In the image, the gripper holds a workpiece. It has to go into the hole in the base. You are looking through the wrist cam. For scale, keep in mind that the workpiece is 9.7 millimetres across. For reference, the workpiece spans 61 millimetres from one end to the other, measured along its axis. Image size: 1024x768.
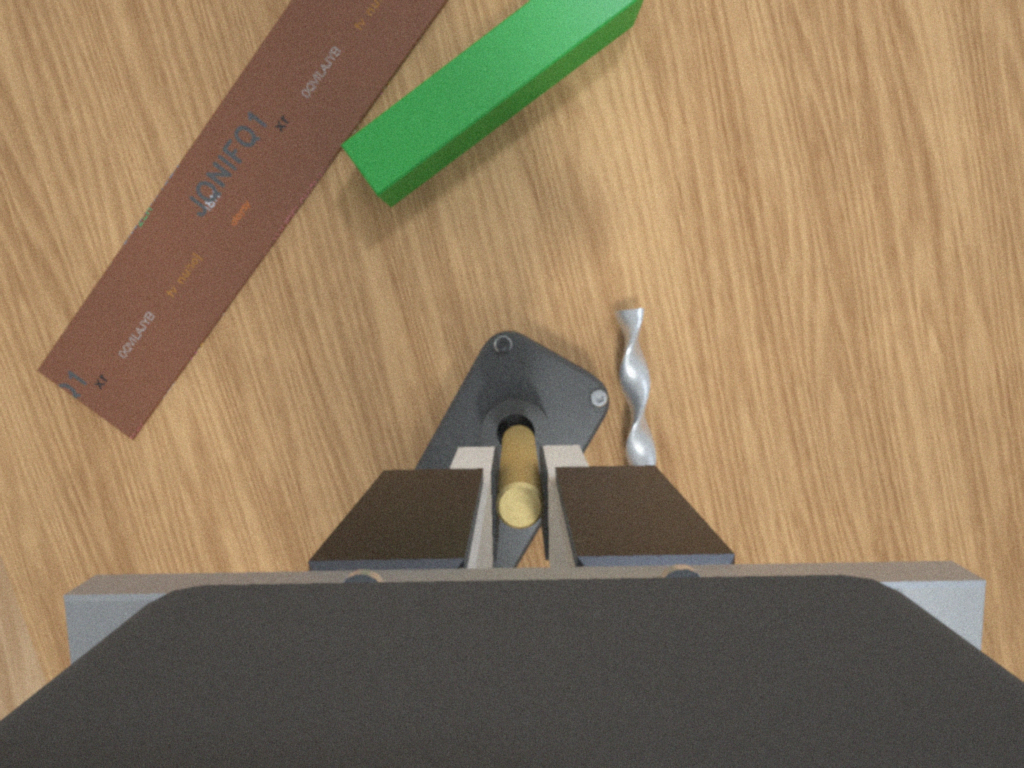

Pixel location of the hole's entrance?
(515, 433)
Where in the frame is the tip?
(518, 440)
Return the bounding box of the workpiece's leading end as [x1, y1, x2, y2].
[505, 427, 532, 454]
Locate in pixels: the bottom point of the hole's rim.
(515, 451)
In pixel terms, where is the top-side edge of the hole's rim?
(515, 414)
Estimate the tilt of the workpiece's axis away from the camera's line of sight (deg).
12°
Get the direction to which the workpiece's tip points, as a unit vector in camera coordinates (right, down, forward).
[0.01, -0.11, 0.99]
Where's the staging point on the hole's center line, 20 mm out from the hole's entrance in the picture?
(515, 448)
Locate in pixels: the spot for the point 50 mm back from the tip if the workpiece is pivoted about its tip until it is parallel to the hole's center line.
(519, 490)
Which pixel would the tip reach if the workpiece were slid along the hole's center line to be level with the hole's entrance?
(518, 439)
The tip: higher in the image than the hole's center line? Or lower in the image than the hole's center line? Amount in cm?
lower, 0.19 cm
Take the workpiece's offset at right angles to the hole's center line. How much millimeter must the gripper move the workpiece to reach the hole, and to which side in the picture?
0.9 mm to the left
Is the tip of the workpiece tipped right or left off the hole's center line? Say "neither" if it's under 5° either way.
neither
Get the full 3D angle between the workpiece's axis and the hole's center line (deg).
0°
